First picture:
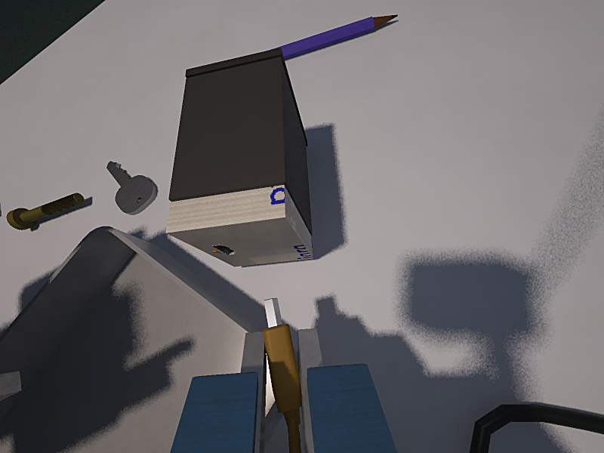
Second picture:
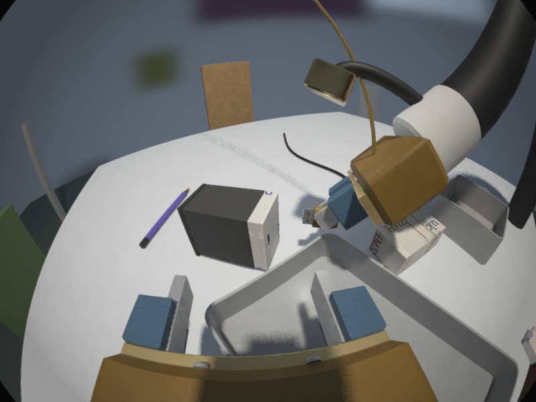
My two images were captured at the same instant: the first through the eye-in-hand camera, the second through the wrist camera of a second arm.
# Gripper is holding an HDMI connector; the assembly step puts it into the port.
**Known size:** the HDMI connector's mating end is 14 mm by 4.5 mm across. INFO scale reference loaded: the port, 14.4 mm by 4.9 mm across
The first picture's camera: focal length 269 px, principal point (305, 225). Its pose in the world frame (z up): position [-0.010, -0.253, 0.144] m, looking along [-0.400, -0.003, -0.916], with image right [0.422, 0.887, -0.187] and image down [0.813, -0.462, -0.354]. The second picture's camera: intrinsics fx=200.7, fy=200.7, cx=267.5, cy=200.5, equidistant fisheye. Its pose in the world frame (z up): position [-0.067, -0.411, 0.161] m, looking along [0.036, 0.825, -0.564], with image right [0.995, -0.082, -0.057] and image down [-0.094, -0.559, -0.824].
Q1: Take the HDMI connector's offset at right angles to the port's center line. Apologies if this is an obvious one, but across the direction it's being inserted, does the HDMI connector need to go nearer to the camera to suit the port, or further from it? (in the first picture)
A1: further
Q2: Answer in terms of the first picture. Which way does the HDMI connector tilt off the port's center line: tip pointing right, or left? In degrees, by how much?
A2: 10° left
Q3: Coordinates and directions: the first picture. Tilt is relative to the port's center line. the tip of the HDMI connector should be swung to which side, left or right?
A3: right
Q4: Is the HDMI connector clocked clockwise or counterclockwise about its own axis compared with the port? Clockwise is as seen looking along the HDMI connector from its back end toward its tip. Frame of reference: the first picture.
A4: Clockwise
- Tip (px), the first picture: (271, 300)
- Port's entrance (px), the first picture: (226, 250)
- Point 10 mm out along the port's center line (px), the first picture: (224, 272)
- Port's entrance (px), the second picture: (268, 240)
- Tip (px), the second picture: (303, 215)
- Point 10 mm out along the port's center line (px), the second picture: (279, 242)
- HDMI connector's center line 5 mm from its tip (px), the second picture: (308, 216)
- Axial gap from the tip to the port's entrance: 25.0 mm
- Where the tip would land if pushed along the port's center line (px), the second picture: (275, 211)
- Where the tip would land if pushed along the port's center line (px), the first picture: (270, 234)
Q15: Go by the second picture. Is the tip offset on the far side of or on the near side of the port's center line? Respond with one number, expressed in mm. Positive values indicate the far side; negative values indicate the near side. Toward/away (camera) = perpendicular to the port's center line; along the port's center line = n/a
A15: 9.5
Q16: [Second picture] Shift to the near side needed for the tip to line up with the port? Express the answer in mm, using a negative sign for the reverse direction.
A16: 9.5
